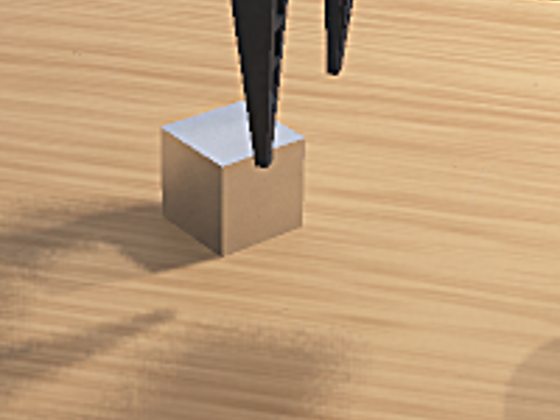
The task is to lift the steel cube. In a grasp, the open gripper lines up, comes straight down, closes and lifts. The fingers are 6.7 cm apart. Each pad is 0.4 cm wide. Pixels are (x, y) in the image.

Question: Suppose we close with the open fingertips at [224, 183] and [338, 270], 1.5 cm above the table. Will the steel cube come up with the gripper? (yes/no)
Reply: no
